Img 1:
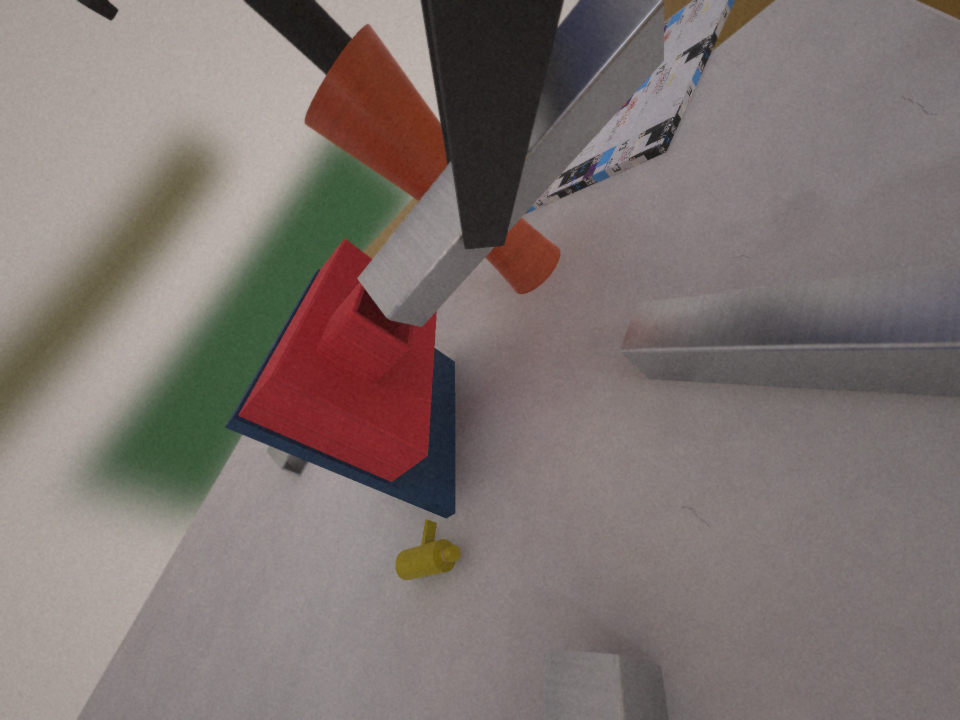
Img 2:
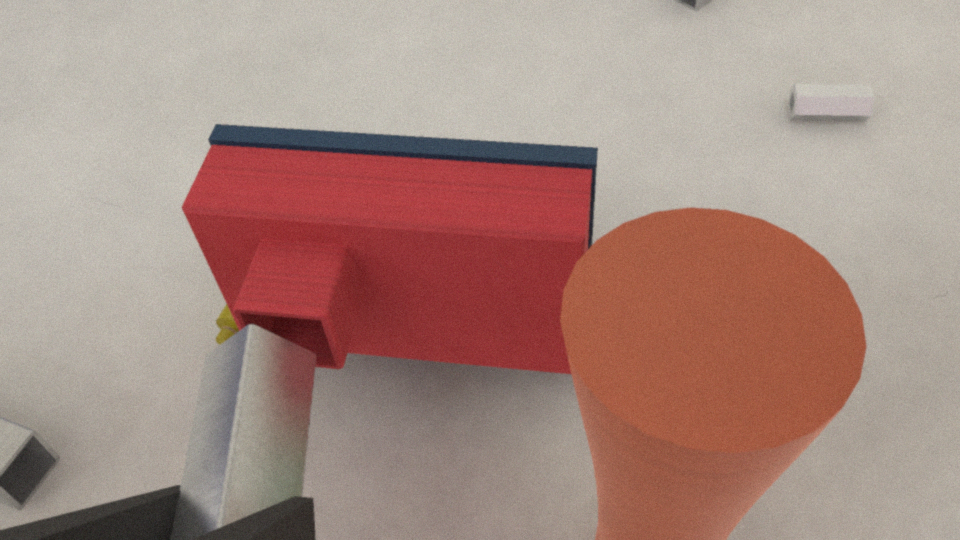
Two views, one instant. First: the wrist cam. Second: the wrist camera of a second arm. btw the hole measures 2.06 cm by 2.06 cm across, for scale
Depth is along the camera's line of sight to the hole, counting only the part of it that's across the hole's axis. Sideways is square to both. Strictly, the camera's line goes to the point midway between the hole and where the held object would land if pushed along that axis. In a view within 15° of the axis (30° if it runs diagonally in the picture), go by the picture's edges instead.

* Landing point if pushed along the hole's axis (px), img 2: (269, 333)

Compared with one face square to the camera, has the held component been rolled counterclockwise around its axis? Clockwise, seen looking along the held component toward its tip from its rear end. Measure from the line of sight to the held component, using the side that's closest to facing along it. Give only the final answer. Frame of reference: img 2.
No
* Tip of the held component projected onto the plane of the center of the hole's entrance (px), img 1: (379, 315)
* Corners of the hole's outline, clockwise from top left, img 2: (239, 312), (320, 320), (336, 366), (260, 359)
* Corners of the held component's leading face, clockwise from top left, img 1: (355, 276), (394, 289), (423, 327), (387, 319)
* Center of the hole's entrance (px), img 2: (289, 340)

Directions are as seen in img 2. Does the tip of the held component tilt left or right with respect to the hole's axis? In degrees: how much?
10 degrees left

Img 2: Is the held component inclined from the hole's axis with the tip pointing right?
No
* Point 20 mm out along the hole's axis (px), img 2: (265, 409)
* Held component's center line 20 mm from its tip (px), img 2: (250, 428)
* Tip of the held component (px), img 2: (261, 356)
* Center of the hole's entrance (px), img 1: (387, 312)

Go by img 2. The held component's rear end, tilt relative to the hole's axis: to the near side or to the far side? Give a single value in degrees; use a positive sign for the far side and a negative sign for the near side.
-4

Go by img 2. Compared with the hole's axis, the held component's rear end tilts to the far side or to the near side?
Near side
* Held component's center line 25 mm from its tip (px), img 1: (438, 247)
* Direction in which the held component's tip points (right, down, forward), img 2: [-0.04, -0.78, 0.63]
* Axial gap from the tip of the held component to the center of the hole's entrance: 7 mm
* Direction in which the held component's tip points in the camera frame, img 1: [-0.68, 0.67, 0.29]
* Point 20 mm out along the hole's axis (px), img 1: (422, 275)
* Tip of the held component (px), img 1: (391, 303)

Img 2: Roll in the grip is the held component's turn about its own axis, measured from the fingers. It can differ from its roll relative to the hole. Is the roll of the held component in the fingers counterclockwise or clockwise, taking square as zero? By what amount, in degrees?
27 degrees counterclockwise
